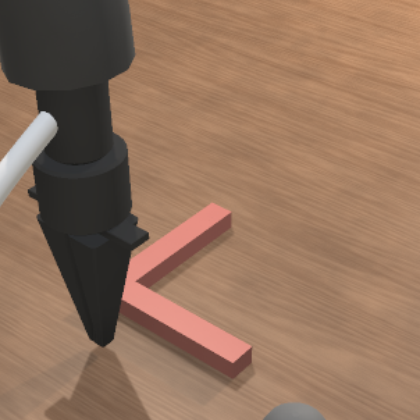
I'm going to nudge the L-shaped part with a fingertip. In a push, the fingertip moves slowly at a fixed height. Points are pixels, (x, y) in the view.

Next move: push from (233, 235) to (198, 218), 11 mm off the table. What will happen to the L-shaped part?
It slides, and turns counterclockwise by about 15° (seen from above).

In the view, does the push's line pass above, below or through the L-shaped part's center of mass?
Above it

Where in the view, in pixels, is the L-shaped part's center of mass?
(173, 285)
